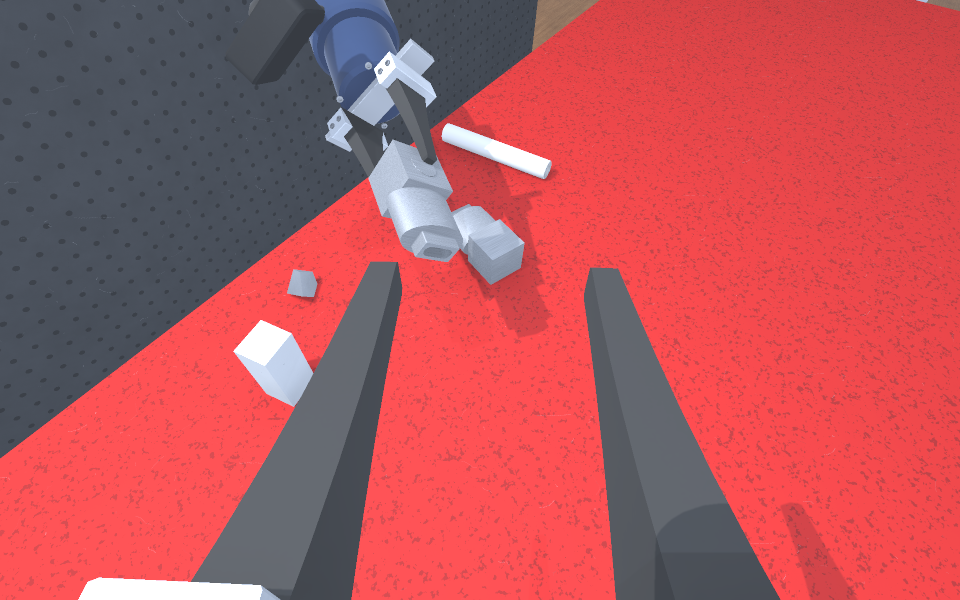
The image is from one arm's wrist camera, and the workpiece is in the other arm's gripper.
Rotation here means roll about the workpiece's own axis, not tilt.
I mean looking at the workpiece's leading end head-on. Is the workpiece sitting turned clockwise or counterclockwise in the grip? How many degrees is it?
11° counterclockwise
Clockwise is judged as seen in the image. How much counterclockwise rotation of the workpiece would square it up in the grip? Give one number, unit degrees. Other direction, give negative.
-11
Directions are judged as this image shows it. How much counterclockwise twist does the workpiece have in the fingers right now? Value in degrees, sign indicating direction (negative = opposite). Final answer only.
11
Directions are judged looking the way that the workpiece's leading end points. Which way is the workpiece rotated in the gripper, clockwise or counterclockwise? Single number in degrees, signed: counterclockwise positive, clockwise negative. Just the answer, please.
-11
